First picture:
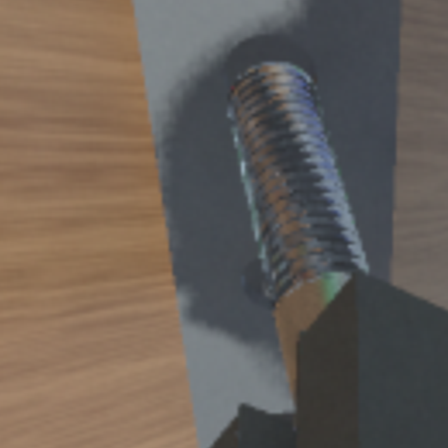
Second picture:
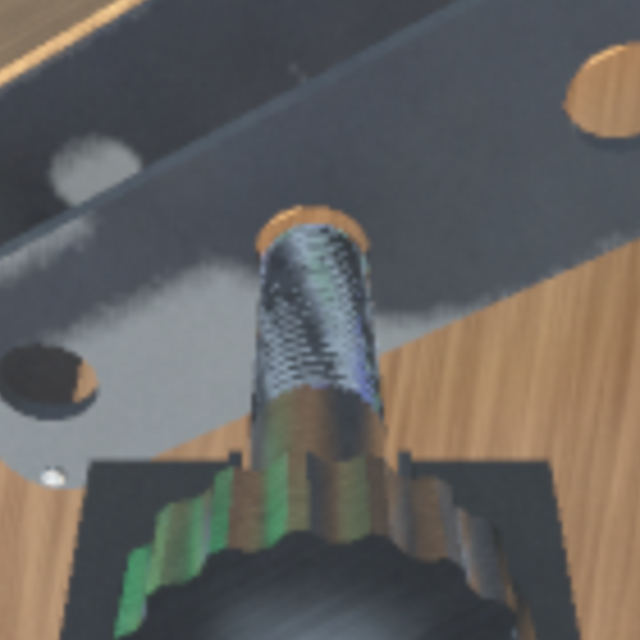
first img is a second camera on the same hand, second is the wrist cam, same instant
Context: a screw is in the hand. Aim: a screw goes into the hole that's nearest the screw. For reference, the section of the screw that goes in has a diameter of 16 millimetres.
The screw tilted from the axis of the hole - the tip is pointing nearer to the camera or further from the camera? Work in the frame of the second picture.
further
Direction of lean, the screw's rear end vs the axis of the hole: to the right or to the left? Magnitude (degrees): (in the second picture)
0°
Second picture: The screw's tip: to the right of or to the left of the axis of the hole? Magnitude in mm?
0.4 mm right
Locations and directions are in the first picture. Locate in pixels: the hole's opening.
(269, 76)
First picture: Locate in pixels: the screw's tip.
(270, 94)
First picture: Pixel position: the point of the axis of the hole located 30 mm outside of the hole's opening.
(259, 175)
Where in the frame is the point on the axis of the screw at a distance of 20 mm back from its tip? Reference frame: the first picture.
(290, 172)
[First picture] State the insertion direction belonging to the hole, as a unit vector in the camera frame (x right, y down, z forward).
[0.00, -0.67, 0.74]
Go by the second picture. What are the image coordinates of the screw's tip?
(314, 271)
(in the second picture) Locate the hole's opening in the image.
(312, 253)
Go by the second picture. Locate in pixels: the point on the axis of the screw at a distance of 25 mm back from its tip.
(316, 348)
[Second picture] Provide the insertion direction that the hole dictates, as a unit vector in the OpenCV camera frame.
[0.00, -0.67, 0.74]
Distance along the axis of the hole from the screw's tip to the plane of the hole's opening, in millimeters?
5.1 mm
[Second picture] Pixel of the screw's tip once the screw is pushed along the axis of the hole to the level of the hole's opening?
(314, 249)
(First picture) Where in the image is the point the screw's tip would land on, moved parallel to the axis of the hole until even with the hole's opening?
(272, 79)
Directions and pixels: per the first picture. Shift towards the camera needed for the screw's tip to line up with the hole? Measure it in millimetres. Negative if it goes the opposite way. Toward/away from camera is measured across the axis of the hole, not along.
0.6
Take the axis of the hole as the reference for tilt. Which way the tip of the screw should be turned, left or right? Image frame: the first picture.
It should be turned to the right.
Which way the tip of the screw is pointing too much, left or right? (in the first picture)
It points too much to the left.
